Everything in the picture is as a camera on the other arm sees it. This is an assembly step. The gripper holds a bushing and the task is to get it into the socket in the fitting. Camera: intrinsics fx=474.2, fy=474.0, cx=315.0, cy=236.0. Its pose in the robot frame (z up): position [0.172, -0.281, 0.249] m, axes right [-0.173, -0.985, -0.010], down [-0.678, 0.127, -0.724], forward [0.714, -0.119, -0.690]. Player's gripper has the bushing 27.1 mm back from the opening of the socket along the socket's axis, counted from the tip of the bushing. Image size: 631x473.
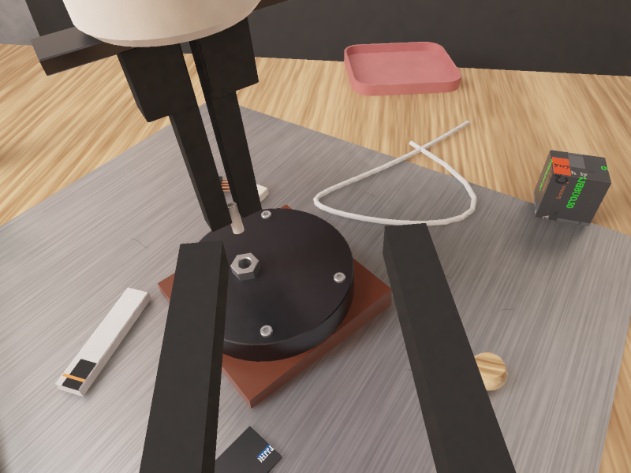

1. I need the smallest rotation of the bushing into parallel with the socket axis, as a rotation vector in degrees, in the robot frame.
[3, -11, 1]

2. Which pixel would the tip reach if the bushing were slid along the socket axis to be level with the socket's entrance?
(247, 261)

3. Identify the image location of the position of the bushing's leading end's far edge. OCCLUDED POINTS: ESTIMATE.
(237, 227)

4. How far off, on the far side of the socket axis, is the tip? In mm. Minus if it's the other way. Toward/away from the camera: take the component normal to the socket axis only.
+0.5

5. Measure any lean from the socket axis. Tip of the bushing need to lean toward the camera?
No

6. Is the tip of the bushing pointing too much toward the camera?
Yes

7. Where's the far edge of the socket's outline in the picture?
(243, 258)

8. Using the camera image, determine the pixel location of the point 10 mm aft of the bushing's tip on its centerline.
(234, 216)

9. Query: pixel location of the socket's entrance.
(244, 262)

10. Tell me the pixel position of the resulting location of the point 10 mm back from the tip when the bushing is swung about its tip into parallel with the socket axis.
(235, 218)

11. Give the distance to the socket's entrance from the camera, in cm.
29.2 cm

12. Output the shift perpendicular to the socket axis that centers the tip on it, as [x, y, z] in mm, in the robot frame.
[-0.7, 1.8, -0.2]

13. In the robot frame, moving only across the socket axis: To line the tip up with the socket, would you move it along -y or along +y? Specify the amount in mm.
1.8 mm +y

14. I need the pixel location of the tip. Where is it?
(238, 230)

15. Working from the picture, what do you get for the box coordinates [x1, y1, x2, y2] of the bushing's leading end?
[233, 227, 244, 234]

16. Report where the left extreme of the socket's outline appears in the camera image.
(238, 264)

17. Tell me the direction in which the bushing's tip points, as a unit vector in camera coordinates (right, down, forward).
[0.16, 0.79, 0.59]
